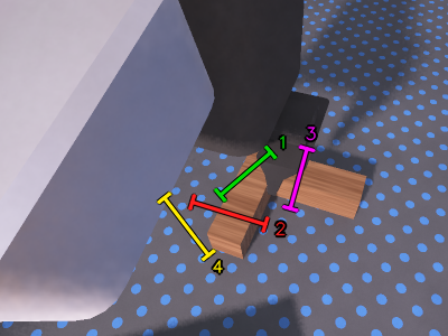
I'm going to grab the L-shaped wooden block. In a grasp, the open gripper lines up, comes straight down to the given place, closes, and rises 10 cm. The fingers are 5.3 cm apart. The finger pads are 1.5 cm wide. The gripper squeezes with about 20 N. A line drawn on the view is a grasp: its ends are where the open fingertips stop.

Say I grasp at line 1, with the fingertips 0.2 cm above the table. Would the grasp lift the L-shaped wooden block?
No
